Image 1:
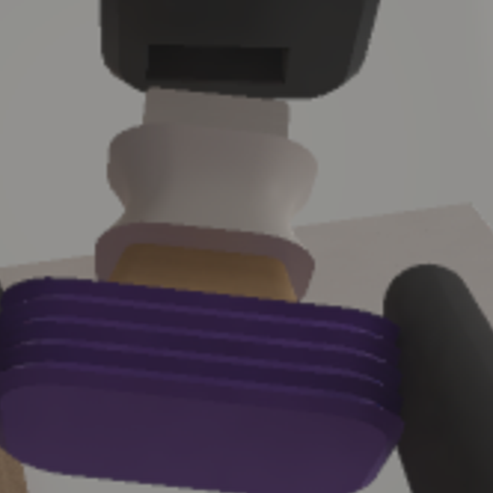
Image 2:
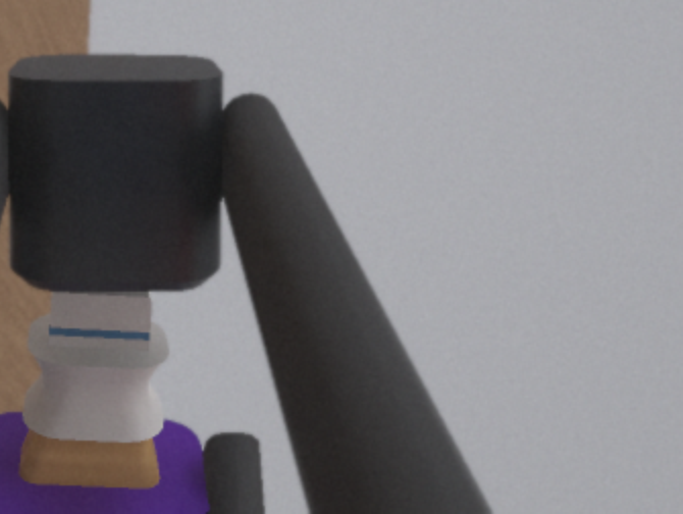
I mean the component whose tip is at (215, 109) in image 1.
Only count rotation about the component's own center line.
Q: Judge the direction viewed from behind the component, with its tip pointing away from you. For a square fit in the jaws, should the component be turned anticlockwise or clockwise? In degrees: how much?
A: 4° anticlockwise
